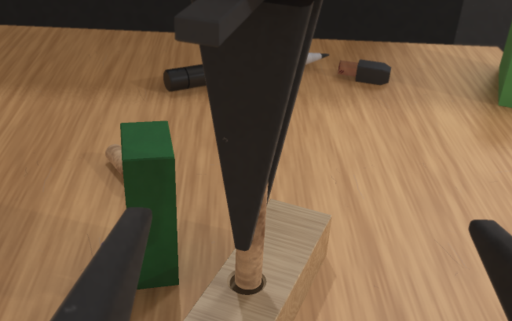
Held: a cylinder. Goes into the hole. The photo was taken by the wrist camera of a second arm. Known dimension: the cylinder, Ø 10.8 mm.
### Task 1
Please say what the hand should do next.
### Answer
It's lined up and straight, so slide it straight in.
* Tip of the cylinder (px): (248, 280)
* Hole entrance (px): (246, 281)
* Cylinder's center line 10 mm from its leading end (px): (249, 261)
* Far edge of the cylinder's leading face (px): (248, 271)
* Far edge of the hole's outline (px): (247, 269)
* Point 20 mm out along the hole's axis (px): (248, 242)
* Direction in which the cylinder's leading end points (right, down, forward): [-0.06, 0.83, 0.55]
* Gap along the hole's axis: 1.2 mm
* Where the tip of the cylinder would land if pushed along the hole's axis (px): (248, 282)
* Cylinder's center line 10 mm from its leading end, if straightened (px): (249, 261)
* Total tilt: 0°
